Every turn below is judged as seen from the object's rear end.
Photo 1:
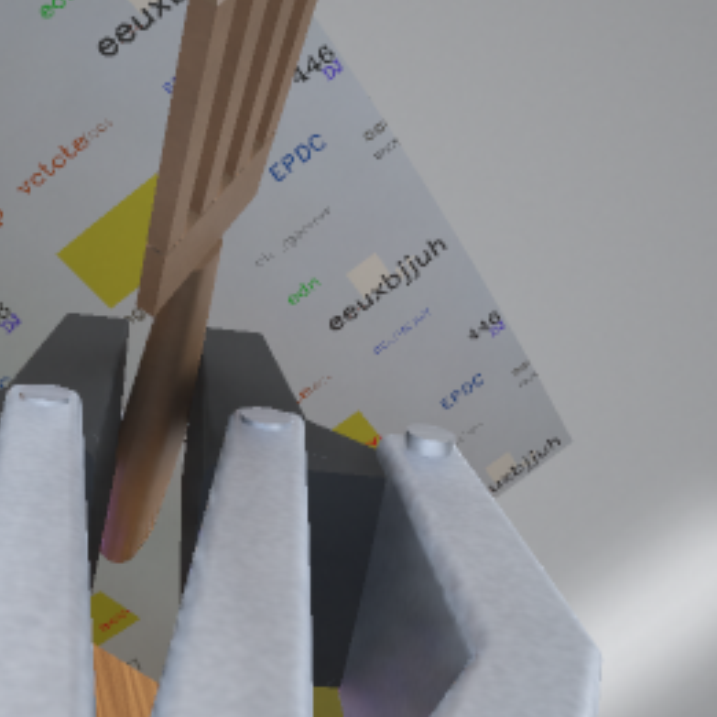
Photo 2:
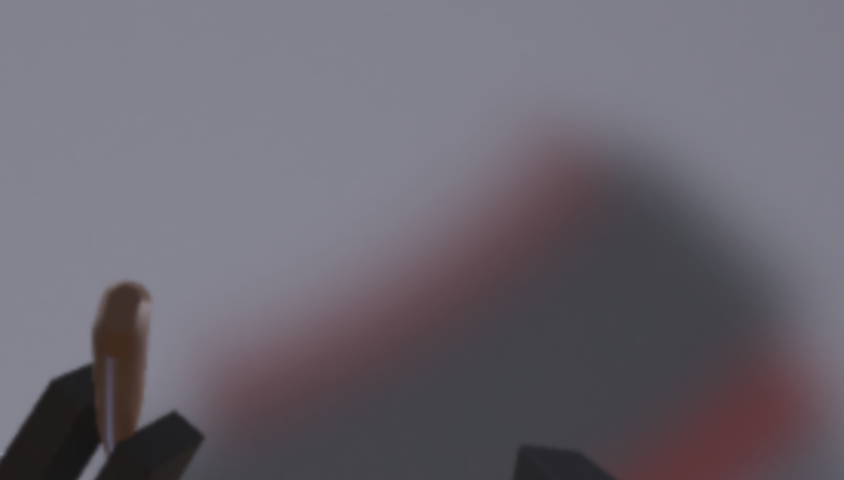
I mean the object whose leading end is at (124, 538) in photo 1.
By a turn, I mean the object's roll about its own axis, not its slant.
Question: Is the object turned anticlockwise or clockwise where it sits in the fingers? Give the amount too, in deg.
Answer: Clockwise, 29°
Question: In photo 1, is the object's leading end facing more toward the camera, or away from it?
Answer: Away
